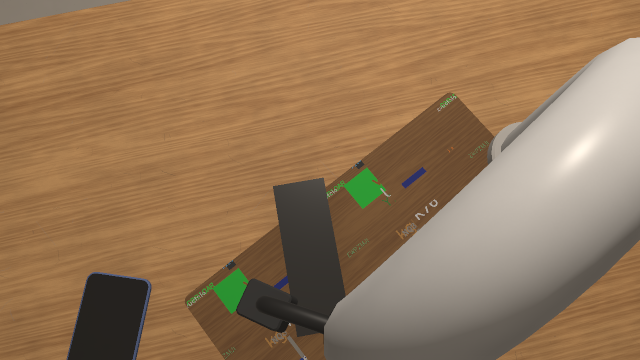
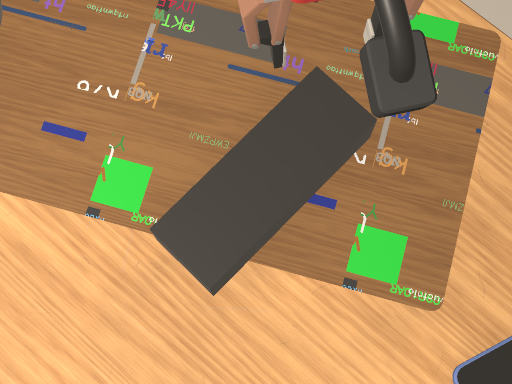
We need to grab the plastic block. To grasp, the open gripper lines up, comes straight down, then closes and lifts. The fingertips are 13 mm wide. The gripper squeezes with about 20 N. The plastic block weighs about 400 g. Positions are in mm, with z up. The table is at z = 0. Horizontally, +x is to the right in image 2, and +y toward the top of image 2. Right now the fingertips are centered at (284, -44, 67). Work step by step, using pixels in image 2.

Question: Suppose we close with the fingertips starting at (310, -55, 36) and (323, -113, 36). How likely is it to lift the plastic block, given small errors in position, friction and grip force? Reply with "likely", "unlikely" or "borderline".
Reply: Open fingertips: (356, 81) and (377, 155)
Their height above the table: 36 mm
Way in: clear.
The fingers overlap it by 6 mm from their tips.
They meet a corner or a slope.
That's too steep for friction to hold.
Answer: unlikely
